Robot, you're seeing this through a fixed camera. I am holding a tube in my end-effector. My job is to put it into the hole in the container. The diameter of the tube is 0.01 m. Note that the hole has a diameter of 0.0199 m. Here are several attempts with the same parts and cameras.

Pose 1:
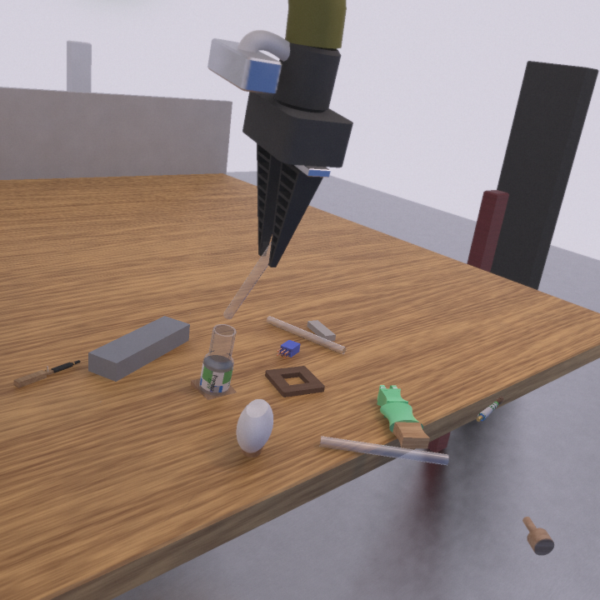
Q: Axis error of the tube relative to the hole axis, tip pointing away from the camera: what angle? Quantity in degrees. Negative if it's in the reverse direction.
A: 24
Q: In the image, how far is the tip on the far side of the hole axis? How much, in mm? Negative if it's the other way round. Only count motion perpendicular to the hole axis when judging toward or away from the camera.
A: 5.1
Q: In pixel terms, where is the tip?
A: [228, 315]
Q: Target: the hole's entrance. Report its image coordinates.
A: [224, 330]
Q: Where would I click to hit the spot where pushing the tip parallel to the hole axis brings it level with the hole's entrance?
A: [225, 327]
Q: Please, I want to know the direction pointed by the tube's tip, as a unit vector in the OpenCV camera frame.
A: [-0.43, 0.54, 0.73]
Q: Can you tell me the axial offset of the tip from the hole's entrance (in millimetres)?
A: 15.2 mm

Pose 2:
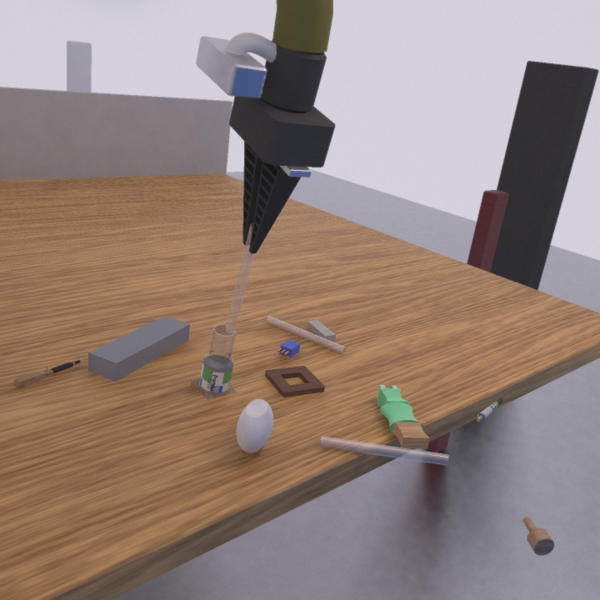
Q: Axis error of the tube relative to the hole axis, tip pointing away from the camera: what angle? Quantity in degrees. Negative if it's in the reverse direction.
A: 5
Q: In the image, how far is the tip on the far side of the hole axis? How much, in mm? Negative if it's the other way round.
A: 0.5
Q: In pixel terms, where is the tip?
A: [229, 330]
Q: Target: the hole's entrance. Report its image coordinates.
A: [224, 330]
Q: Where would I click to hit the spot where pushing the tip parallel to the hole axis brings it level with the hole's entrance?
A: [229, 330]
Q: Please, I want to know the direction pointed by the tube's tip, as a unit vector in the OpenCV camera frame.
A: [-0.25, 0.81, 0.53]
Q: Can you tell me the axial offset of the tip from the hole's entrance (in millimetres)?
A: 0.7 mm

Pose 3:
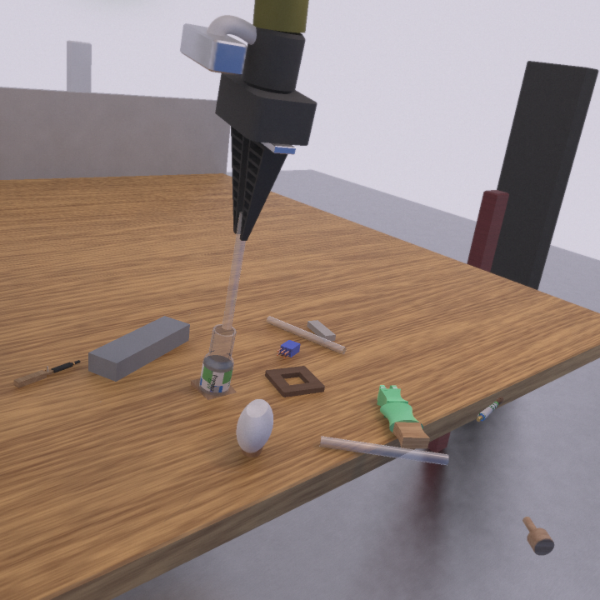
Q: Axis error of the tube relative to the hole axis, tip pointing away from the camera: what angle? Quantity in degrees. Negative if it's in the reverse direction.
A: -3
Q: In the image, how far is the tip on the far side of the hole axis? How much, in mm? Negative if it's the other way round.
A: -2.9
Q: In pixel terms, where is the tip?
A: [226, 327]
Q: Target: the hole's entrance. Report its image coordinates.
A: [224, 330]
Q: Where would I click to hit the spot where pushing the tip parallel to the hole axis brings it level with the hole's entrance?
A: [225, 331]
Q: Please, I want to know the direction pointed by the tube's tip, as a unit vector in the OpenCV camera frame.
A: [-0.19, 0.89, 0.41]
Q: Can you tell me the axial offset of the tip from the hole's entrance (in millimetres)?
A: 5.4 mm

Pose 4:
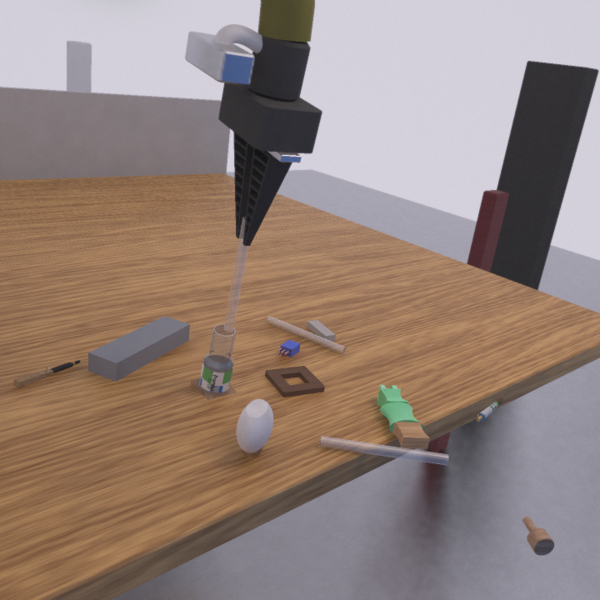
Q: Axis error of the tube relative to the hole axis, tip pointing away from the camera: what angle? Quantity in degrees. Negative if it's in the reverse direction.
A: -1
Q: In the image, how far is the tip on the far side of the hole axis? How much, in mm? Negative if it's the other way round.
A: 1.8
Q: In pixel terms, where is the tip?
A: [228, 329]
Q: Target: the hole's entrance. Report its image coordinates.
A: [224, 330]
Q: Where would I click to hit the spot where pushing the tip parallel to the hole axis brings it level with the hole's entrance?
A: [228, 330]
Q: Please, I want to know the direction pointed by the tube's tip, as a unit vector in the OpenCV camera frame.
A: [-0.20, 0.88, 0.43]
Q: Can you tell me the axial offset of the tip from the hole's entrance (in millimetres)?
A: 0.3 mm

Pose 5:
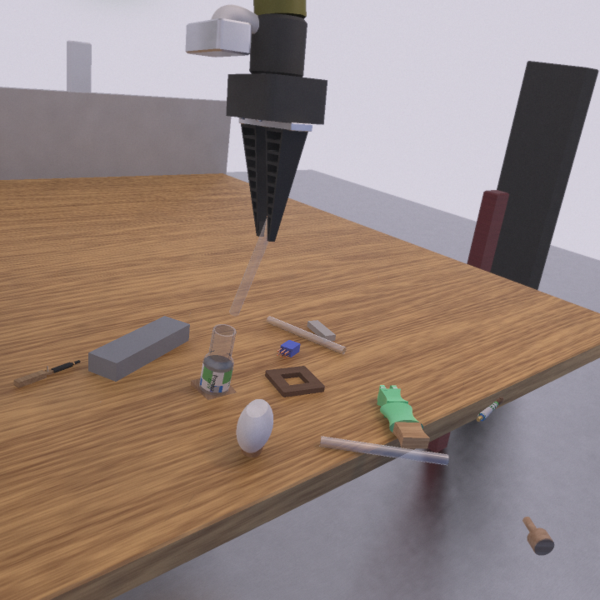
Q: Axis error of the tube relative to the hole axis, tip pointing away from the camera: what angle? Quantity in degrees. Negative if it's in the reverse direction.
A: 13
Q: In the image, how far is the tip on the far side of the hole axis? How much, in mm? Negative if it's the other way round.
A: 2.4
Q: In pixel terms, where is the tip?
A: [234, 312]
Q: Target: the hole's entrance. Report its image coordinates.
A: [224, 330]
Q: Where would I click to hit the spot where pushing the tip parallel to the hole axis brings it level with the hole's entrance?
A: [230, 330]
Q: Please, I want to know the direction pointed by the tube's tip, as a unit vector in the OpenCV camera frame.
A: [-0.35, 0.71, 0.62]
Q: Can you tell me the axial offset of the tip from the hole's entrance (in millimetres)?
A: 20.9 mm

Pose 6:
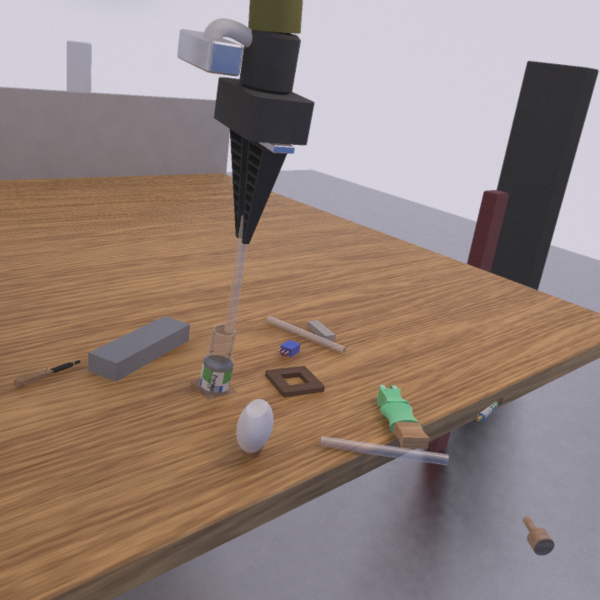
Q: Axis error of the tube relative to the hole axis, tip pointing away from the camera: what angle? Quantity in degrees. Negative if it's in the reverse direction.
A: -2
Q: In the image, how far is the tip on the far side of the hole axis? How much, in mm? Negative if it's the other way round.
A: -3.2
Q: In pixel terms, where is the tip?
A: [229, 330]
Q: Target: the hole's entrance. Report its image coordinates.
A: [224, 330]
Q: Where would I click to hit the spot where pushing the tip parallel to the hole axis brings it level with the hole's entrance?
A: [228, 332]
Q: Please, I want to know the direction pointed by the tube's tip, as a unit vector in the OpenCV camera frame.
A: [-0.18, 0.89, 0.42]
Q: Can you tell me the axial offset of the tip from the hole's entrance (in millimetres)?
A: 2.7 mm

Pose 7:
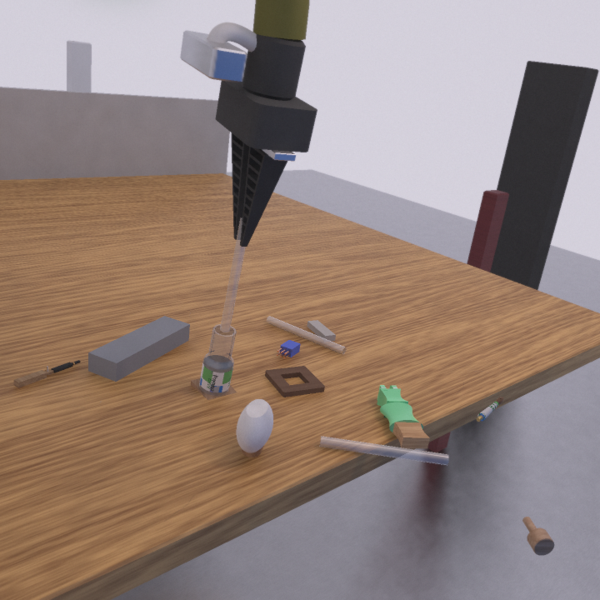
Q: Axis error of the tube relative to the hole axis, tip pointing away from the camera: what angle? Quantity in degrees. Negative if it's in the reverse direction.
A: 0
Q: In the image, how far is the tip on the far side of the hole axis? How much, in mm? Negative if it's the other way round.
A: 0.0
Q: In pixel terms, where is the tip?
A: [224, 329]
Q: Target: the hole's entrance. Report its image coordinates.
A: [224, 330]
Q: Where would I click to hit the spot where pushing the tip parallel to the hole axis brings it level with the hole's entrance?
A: [224, 330]
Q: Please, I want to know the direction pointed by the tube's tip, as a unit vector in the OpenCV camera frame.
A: [-0.21, 0.87, 0.45]
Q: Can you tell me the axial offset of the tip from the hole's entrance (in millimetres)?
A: 0.4 mm

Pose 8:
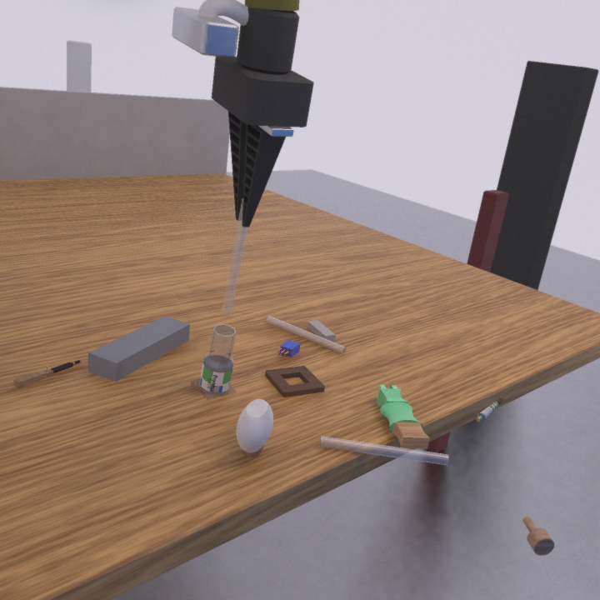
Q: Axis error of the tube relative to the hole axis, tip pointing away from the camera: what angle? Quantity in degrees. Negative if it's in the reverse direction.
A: 0
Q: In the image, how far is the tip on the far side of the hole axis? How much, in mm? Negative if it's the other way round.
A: 1.0
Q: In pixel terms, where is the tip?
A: [226, 312]
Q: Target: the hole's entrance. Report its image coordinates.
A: [224, 330]
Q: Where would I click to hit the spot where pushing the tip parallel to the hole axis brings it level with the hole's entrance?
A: [223, 329]
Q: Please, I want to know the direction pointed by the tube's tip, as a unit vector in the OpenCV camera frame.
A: [-0.21, 0.86, 0.46]
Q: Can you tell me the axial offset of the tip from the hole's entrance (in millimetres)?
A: 20.1 mm
